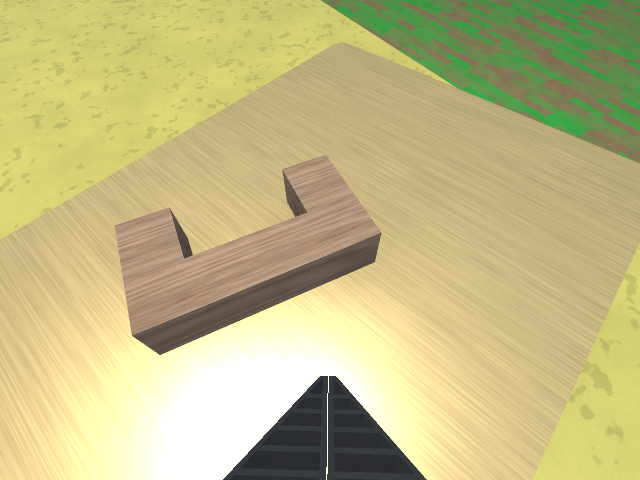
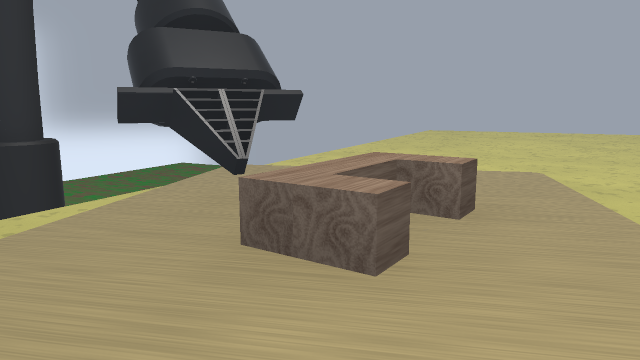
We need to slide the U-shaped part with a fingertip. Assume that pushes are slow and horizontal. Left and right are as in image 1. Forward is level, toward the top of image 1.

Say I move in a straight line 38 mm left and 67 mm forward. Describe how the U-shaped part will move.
It slides along with almost no turn.

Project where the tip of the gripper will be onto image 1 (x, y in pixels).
(252, 250)
